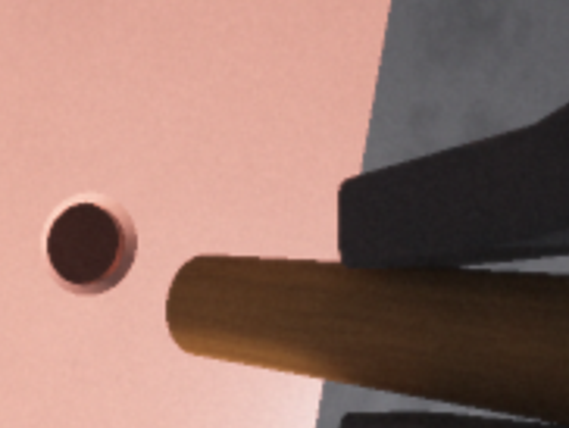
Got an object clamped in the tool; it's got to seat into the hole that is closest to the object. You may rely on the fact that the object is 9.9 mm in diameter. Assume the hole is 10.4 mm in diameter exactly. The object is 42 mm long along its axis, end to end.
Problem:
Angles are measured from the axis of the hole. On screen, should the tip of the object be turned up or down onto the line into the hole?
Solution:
up
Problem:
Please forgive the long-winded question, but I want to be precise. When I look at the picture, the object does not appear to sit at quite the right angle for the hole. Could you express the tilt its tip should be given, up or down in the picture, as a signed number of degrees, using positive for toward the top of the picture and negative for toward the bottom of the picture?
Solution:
+5°
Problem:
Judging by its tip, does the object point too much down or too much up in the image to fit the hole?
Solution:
down
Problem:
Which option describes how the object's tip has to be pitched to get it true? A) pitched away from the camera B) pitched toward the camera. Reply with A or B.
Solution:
A
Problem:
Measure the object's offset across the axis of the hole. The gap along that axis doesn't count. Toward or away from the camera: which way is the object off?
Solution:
Away from the camera
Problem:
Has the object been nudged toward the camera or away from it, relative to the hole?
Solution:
Away from it
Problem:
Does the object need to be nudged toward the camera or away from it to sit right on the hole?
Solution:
Toward it
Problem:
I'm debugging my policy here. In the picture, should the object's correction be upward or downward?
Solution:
Upward
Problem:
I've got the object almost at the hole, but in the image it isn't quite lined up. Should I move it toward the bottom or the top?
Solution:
top
